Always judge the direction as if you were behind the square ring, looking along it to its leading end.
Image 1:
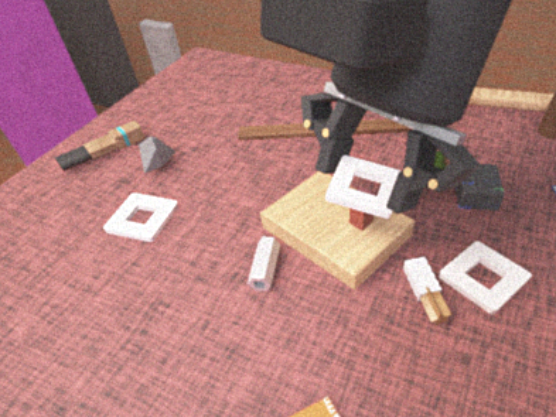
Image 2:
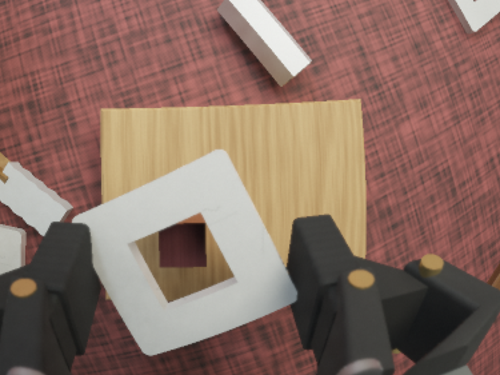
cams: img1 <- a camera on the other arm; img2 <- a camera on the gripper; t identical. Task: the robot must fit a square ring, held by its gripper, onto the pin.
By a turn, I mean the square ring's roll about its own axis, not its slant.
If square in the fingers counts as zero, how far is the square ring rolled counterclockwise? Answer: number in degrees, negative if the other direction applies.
25.4
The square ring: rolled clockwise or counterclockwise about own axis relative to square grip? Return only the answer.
counterclockwise
